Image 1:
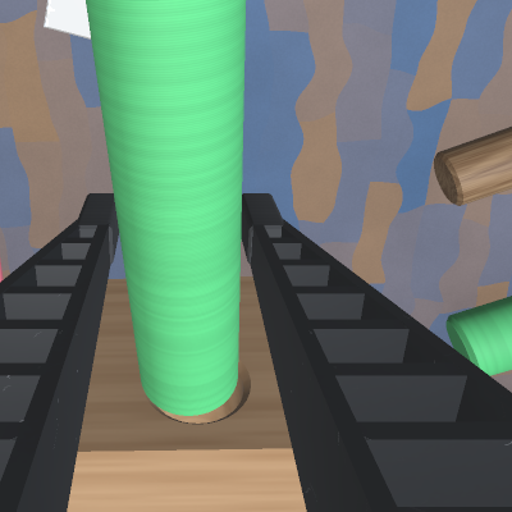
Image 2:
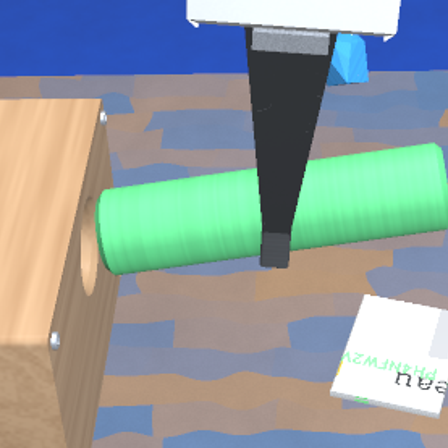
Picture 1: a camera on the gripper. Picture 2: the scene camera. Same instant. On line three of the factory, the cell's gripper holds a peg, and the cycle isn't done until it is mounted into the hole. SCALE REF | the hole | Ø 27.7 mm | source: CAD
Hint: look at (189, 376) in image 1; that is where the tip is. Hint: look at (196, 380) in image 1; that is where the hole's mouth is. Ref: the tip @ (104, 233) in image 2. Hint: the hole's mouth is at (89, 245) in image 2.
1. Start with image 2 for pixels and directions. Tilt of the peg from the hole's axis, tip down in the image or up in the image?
Down
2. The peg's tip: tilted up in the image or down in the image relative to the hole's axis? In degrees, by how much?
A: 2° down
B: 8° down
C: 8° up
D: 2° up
B
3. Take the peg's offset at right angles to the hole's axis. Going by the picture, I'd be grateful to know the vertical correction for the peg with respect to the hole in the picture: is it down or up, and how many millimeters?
Down, 4.0 mm
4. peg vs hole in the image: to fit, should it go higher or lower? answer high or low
low
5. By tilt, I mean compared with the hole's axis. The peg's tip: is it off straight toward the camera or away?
Away, by 4°.
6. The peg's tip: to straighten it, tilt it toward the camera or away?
Toward, by 4°.
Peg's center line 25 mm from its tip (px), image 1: (185, 315)
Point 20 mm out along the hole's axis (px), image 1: (196, 326)
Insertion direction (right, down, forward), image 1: [0.02, 0.89, 0.46]
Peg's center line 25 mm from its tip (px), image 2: (181, 222)
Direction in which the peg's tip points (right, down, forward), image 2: [-0.99, 0.14, 0.06]
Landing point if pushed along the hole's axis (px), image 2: (89, 233)
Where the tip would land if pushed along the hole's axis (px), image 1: (189, 389)
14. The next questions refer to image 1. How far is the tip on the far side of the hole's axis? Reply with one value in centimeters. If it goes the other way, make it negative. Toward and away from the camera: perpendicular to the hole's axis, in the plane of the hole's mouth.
-0.35
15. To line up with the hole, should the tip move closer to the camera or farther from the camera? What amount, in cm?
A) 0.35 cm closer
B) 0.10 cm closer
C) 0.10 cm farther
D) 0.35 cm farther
D
